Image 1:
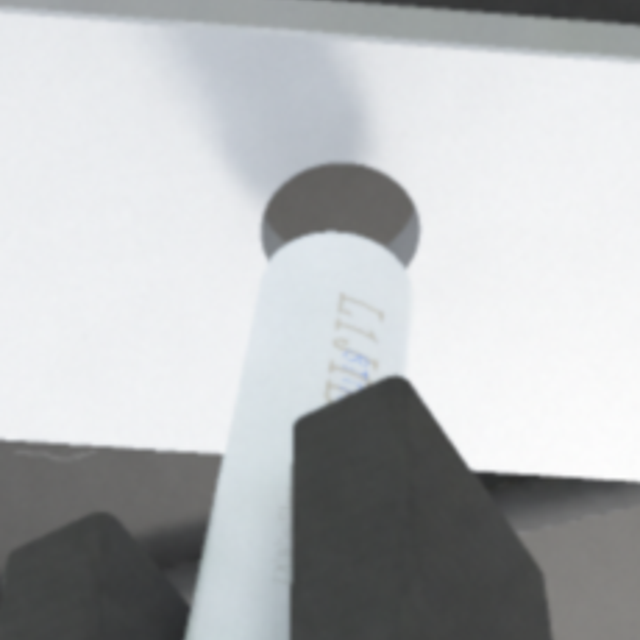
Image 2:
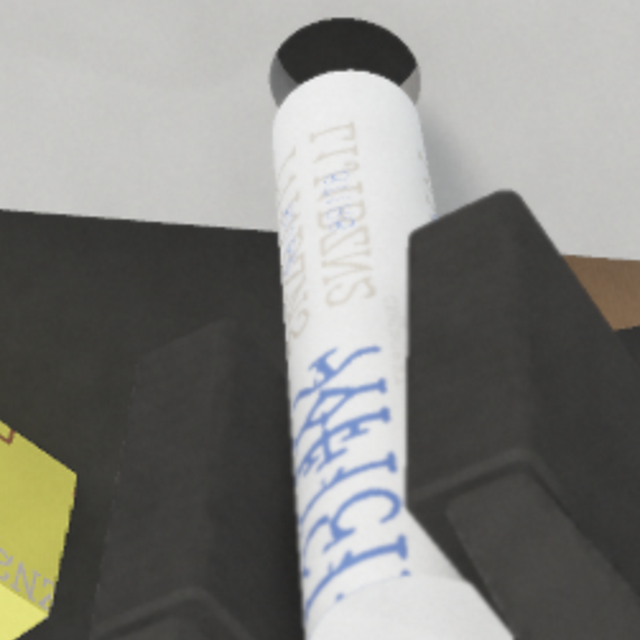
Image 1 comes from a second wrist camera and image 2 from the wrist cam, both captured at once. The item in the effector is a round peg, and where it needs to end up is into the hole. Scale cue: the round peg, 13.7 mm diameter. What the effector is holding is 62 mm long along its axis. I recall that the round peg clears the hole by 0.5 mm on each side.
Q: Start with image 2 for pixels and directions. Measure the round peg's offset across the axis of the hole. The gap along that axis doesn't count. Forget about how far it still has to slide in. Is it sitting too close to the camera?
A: Yes

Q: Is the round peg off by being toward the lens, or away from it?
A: Toward the lens, 0.8 mm.

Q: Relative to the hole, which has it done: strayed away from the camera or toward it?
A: toward

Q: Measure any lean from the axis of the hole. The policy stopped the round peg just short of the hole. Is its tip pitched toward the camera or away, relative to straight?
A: Its tip is pitched away from the camera.

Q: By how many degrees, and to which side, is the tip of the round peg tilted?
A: 6° to the left

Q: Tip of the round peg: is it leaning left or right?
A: Left.

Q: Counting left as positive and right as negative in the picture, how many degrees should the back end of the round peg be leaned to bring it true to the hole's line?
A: 6°
